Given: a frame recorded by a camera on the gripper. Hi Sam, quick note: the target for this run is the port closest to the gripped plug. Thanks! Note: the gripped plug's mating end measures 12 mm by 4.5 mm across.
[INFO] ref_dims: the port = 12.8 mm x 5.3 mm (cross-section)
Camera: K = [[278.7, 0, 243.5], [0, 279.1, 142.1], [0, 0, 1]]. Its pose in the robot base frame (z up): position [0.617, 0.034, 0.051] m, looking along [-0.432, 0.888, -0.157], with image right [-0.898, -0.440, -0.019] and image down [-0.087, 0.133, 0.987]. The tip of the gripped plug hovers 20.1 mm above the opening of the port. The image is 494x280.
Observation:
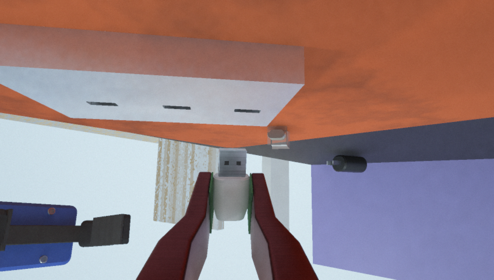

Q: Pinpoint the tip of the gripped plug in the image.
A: (232, 149)
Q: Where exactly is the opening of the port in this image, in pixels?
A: (247, 111)
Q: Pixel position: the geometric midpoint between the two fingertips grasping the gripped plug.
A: (231, 193)
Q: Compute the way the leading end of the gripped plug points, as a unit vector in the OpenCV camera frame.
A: [0.05, -0.98, -0.19]
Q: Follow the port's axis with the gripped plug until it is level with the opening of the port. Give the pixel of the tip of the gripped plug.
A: (233, 104)
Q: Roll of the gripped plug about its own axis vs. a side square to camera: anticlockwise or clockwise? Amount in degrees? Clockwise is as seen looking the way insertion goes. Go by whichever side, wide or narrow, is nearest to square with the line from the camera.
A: Clockwise, 5.6°
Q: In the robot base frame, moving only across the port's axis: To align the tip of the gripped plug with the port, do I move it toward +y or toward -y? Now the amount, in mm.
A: +y, 6.2 mm
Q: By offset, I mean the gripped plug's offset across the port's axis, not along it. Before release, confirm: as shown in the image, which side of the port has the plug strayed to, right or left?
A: Left
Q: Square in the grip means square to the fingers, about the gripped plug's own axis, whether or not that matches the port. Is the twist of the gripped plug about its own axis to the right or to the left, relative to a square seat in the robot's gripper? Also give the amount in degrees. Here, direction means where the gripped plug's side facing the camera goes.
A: Right, 5.4°
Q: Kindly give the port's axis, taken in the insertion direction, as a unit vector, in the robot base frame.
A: [0.00, 0.00, -1.00]
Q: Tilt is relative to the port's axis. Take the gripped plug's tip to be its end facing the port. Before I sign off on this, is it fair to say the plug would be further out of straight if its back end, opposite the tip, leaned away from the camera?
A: Yes
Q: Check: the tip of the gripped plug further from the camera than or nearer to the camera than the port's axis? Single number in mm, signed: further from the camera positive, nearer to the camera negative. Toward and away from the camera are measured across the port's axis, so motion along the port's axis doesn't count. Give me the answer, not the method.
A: -9.8
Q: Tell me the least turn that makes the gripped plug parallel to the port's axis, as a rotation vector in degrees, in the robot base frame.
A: [19, 7, 0]
